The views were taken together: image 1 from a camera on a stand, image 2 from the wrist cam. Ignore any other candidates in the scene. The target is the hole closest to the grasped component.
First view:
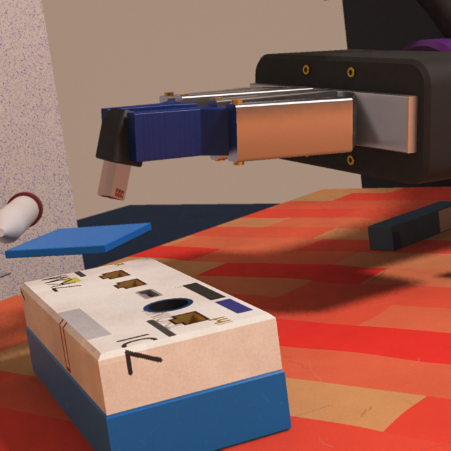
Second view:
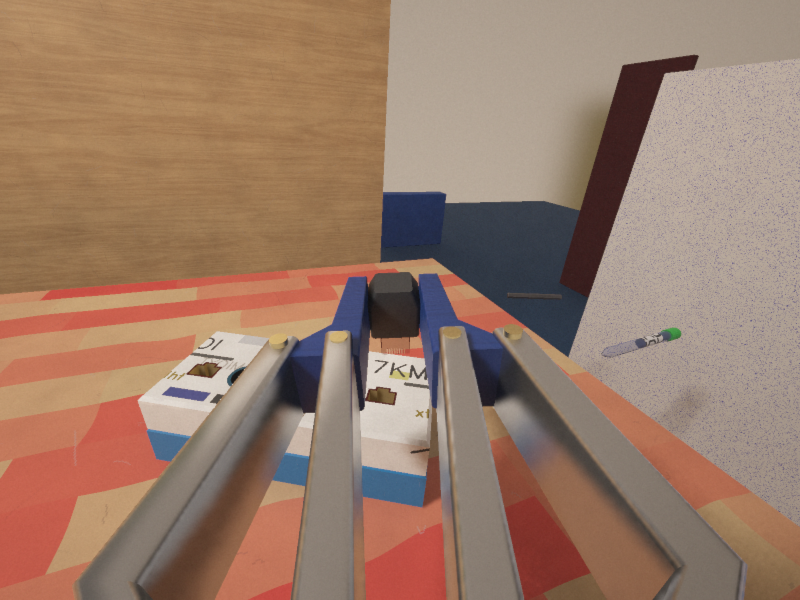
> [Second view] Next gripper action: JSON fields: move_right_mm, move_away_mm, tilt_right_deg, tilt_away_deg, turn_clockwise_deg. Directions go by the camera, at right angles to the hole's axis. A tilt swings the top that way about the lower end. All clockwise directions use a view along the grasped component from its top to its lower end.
{"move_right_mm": -5.0, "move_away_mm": 5.1, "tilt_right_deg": 4, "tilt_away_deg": 19, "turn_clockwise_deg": 10}
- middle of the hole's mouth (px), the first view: (115, 274)
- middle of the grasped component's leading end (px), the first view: (111, 197)
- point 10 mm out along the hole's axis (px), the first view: (112, 251)
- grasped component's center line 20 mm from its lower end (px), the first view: (120, 150)
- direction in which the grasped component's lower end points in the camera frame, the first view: [-0.20, 0.98, 0.08]
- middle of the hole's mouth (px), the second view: (381, 396)
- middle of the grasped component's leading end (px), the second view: (395, 347)
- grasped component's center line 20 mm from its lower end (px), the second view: (394, 315)
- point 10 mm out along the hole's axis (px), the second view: (382, 379)
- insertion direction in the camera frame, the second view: [-0.05, 0.90, 0.44]
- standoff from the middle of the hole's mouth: 31.5 mm
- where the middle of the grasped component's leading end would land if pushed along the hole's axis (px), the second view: (391, 405)
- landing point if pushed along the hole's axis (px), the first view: (122, 270)
